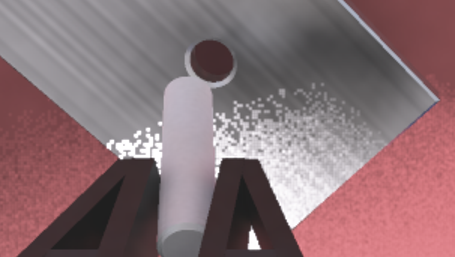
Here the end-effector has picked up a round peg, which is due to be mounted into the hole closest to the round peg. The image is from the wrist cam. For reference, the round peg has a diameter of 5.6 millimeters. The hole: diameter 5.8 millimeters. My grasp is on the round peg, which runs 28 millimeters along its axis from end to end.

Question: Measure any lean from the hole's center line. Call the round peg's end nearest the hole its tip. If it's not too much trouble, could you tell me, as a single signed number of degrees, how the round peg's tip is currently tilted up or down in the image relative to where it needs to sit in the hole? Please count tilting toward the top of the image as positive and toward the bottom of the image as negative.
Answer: +12.1°
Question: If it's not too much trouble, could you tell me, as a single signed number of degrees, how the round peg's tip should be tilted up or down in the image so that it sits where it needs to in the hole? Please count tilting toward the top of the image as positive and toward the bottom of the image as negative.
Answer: -12.1°
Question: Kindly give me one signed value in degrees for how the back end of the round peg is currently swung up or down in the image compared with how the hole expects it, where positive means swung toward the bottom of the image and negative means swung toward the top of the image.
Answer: +12.1°
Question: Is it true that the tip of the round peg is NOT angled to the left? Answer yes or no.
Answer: no
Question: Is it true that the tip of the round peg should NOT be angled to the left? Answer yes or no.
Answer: yes
